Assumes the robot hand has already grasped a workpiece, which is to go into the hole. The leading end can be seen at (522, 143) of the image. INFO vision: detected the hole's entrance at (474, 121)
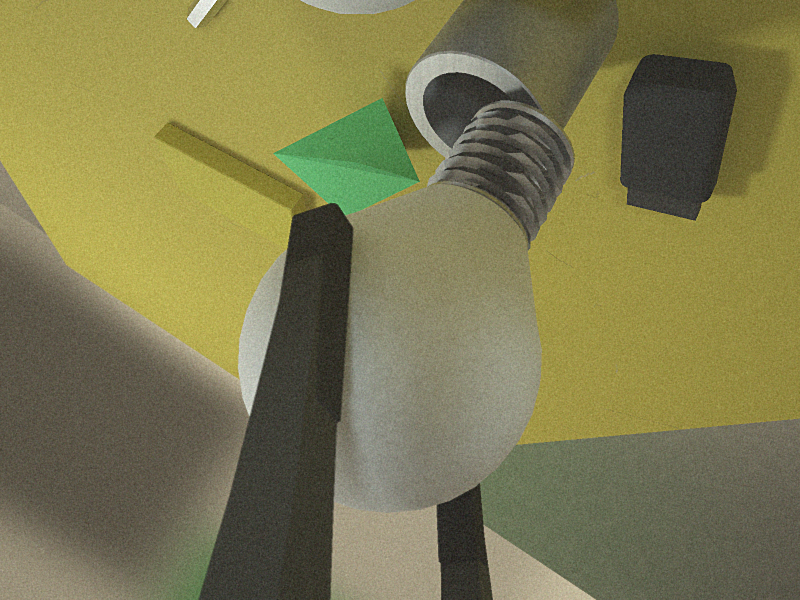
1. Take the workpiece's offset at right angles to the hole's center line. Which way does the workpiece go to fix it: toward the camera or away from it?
Away from the camera, 6 mm.
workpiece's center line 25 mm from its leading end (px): (472, 225)
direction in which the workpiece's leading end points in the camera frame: [0.50, -0.78, 0.37]
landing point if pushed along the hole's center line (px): (527, 136)
